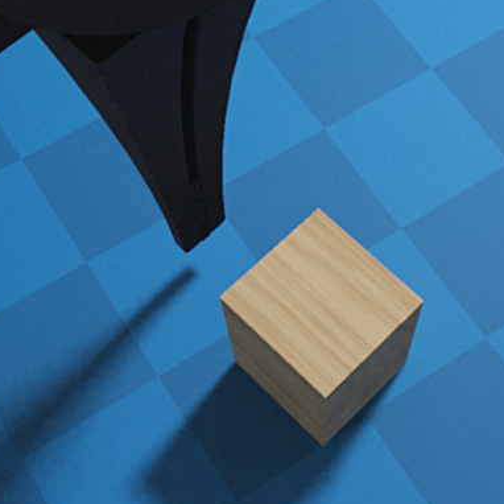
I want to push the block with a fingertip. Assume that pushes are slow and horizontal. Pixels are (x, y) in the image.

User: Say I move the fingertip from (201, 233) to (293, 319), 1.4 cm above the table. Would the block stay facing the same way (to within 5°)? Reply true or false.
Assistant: true
